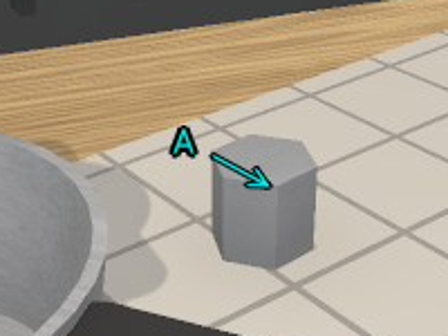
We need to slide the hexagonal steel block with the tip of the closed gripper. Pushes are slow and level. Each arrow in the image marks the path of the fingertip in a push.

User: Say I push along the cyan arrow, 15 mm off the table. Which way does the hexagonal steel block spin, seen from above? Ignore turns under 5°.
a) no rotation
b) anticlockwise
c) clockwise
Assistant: c
